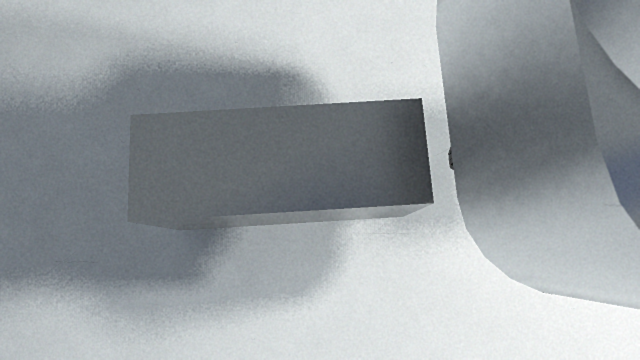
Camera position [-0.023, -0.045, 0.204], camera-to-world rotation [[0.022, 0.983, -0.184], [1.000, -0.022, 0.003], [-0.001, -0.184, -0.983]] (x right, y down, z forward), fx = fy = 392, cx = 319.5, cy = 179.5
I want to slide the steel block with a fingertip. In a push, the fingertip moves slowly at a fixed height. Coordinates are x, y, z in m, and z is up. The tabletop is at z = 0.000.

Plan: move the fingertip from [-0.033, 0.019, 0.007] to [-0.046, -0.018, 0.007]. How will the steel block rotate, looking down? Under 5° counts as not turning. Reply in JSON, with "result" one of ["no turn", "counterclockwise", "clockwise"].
{"result": "no turn"}
